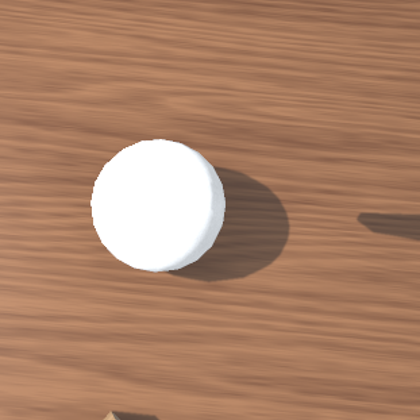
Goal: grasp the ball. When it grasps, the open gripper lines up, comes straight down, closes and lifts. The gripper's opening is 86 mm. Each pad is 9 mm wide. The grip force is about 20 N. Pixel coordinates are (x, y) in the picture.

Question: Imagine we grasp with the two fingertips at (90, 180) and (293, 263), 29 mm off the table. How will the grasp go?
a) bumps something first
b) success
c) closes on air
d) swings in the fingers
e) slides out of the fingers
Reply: b
